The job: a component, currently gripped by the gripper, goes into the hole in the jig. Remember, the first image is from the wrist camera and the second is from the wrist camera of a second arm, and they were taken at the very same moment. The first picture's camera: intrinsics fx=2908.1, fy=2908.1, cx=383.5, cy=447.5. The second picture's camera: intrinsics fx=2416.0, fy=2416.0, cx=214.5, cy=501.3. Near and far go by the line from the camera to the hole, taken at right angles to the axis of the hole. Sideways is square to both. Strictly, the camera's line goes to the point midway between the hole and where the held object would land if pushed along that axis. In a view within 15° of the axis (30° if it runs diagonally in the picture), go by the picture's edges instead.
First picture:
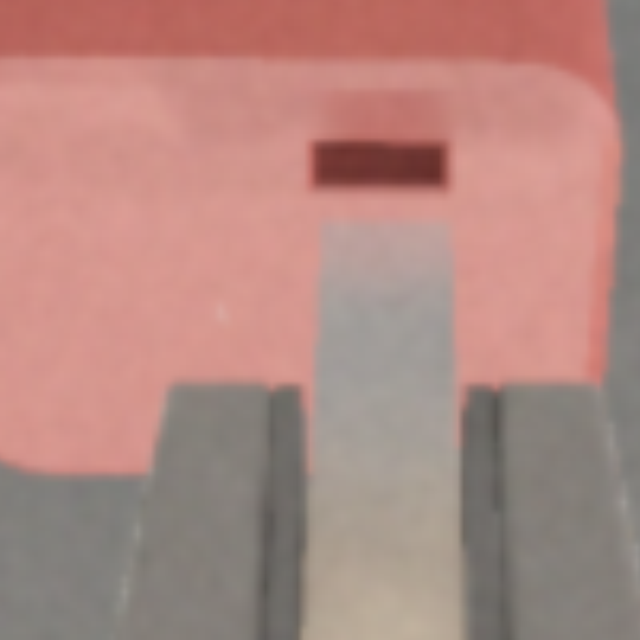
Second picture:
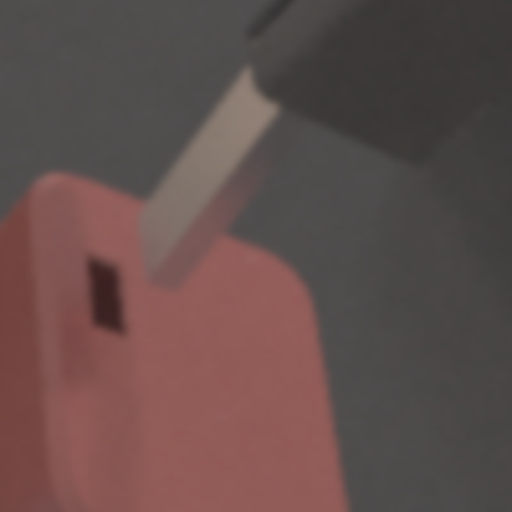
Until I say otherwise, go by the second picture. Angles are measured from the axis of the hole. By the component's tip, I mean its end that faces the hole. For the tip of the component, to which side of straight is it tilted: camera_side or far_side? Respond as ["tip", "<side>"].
["tip", "far_side"]
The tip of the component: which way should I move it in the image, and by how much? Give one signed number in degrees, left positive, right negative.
5°
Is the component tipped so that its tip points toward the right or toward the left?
Its tip points toward the right.
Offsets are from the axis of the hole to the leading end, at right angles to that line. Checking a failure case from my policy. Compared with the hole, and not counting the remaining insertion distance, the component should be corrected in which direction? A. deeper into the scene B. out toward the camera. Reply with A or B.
B
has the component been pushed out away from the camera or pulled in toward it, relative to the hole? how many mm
pushed out away from the camera, 1 mm
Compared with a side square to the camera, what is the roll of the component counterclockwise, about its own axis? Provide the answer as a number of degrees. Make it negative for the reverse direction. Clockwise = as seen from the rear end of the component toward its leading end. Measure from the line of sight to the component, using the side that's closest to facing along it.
32
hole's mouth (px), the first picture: (378, 168)
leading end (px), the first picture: (386, 242)
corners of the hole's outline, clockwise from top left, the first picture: (312, 144), (445, 146), (443, 192), (312, 191)
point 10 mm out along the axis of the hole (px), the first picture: (377, 255)
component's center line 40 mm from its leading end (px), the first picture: (383, 606)
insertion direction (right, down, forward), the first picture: [0.00, -0.63, 0.77]
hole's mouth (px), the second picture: (108, 294)
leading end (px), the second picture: (157, 254)
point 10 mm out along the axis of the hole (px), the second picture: (165, 233)
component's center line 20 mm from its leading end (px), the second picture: (261, 116)
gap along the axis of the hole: 7 mm
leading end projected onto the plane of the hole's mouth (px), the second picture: (119, 294)
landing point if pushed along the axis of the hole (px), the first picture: (386, 185)
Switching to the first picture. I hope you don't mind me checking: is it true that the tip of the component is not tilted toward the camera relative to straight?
Yes
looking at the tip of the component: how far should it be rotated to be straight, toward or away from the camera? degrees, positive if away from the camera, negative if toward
-6°
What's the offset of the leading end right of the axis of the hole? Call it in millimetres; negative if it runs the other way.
1
